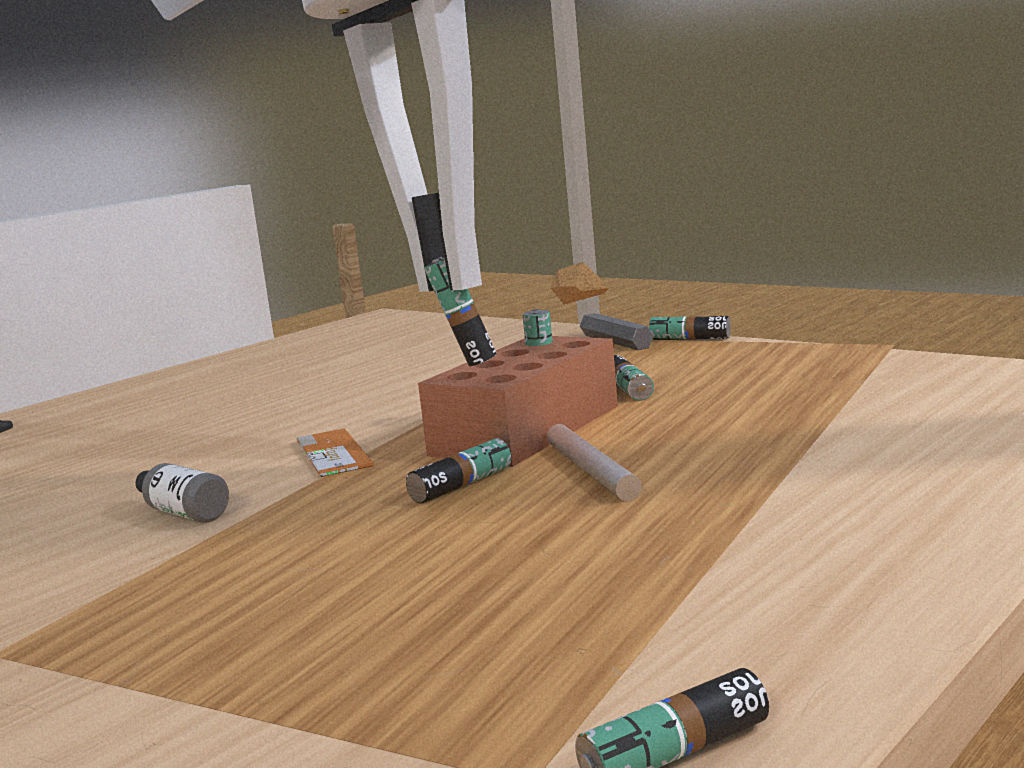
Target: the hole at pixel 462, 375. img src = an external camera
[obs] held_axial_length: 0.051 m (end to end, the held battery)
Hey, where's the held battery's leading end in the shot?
(482, 360)
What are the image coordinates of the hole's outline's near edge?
(462, 379)
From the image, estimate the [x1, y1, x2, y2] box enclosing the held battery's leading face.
[468, 353, 496, 366]
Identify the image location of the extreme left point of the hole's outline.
(446, 377)
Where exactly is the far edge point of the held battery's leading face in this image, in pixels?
(482, 357)
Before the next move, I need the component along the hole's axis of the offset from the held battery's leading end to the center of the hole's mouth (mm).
9
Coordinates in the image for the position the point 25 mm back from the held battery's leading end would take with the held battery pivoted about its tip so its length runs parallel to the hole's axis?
(477, 307)
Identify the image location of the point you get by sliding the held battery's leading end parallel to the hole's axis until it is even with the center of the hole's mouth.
(484, 378)
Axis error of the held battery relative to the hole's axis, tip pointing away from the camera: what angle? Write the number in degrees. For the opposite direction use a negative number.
-3.7
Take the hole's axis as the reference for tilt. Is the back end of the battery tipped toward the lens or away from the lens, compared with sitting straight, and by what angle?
Away from the lens, 3.7°
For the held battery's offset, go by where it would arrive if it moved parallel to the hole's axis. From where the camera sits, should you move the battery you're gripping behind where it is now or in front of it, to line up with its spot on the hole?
Behind
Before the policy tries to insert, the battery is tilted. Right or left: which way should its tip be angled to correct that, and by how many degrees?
Left, 18.0 degrees
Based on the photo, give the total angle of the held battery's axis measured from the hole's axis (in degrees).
18.3
